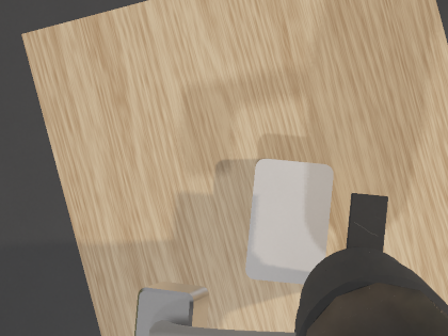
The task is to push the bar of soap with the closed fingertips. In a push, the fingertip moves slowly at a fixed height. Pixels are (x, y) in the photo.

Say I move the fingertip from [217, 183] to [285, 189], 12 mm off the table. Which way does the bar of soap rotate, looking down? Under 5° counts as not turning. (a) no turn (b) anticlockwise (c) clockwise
c
